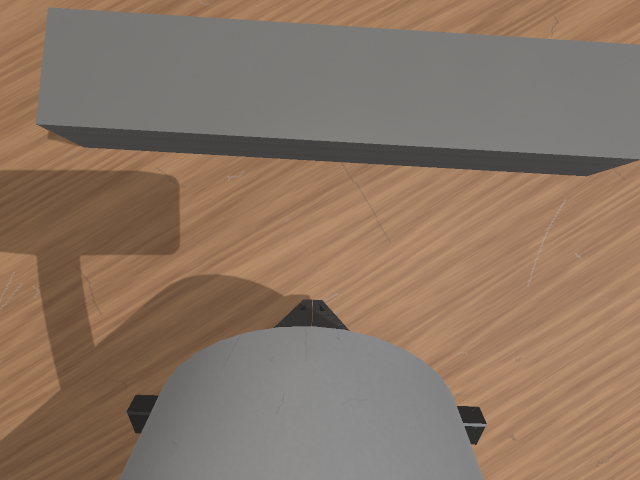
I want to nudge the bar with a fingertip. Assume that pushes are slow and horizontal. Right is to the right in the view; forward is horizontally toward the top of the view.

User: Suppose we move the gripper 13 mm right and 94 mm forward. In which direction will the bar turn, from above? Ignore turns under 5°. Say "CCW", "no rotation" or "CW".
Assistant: no rotation

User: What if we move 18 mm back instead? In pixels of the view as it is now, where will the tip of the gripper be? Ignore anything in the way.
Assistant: [312, 355]

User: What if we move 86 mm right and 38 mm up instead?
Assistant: [600, 331]

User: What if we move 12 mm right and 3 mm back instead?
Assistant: [340, 318]

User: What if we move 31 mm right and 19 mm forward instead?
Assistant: [387, 265]
